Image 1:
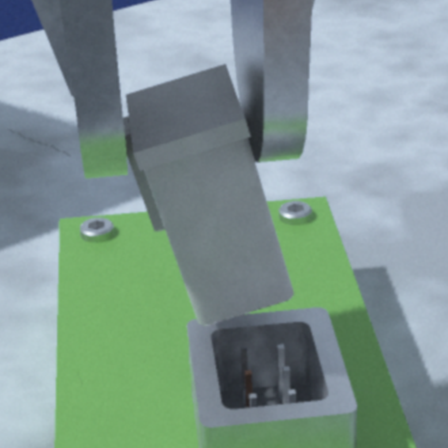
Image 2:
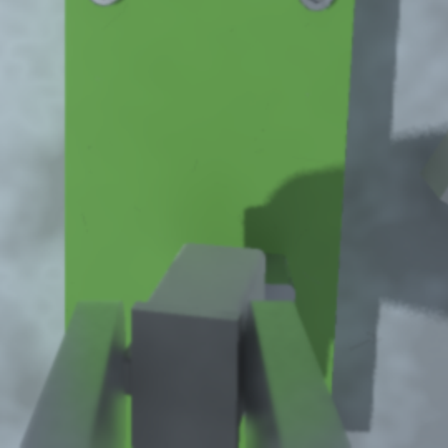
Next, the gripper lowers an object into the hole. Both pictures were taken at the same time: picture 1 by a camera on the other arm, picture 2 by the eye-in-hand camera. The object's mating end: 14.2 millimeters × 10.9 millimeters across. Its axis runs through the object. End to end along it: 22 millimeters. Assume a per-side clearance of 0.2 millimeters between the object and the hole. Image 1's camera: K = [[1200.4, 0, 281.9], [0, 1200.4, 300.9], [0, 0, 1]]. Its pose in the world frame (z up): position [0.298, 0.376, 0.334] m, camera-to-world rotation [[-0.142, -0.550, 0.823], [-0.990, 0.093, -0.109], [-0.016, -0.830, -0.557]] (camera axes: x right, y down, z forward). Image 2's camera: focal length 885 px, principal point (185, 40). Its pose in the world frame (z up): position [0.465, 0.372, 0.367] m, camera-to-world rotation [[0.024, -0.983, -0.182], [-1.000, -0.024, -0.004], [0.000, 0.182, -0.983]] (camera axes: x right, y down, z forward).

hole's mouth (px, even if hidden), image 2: (232, 350)

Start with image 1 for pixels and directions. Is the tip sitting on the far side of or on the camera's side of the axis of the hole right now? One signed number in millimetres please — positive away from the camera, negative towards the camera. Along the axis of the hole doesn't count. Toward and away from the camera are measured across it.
+9.6

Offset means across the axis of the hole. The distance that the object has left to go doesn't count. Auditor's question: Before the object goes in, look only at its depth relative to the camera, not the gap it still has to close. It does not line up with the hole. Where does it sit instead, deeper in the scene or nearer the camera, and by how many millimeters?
Deeper in the scene, 9.6 mm

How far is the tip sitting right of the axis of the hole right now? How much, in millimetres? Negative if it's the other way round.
-2.8

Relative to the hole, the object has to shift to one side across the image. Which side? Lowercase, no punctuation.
right
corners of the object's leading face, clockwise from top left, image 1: (187, 265), (275, 238), (296, 299), (199, 329)

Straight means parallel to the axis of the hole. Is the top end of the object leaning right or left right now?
Left

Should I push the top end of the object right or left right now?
Right
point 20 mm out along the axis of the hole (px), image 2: (241, 442)

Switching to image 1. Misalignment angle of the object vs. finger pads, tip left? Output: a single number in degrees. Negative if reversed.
-13
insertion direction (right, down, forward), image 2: [0.00, -0.18, 0.98]
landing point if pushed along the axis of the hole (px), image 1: (240, 314)
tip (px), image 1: (239, 282)
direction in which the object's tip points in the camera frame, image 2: [0.23, -0.13, 0.96]
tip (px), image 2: (222, 297)
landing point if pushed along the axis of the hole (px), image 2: (221, 282)
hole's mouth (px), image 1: (267, 363)
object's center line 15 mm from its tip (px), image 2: (197, 352)
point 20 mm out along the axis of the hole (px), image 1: (263, 201)

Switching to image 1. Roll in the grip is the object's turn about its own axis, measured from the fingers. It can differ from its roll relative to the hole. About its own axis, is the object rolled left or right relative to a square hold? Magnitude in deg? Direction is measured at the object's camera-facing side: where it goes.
0 deg
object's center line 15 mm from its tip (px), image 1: (201, 166)

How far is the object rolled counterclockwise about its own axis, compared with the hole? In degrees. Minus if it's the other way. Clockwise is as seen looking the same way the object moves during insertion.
+1
